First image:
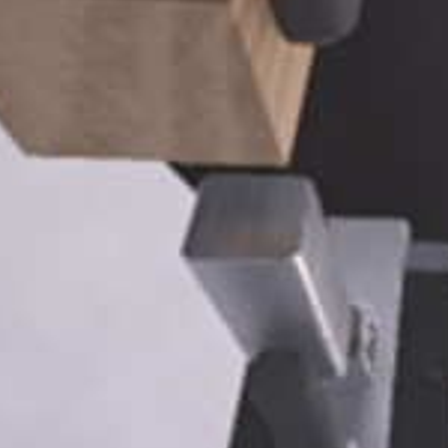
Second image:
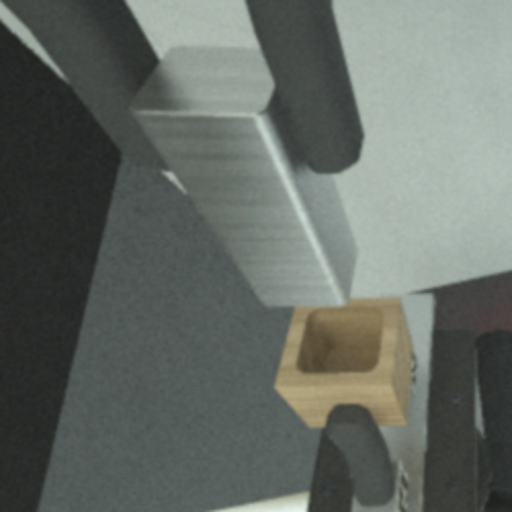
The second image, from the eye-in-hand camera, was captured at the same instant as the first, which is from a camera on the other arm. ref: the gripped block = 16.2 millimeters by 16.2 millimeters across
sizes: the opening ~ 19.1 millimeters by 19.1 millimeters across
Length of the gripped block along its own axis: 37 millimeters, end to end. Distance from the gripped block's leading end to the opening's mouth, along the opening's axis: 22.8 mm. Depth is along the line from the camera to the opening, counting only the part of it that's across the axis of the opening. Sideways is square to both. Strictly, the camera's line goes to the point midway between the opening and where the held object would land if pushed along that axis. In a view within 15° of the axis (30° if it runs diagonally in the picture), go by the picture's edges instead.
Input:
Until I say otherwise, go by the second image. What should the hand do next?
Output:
It's lined up and straight, so slide it straight in.
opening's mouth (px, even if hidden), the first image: (188, 79)
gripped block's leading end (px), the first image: (248, 215)
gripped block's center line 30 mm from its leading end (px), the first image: (297, 323)
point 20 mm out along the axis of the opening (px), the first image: (242, 198)
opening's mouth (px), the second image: (341, 339)
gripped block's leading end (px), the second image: (312, 275)
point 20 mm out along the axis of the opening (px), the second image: (314, 284)
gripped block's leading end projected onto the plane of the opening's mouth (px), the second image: (344, 339)
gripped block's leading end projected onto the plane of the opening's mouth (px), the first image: (188, 83)
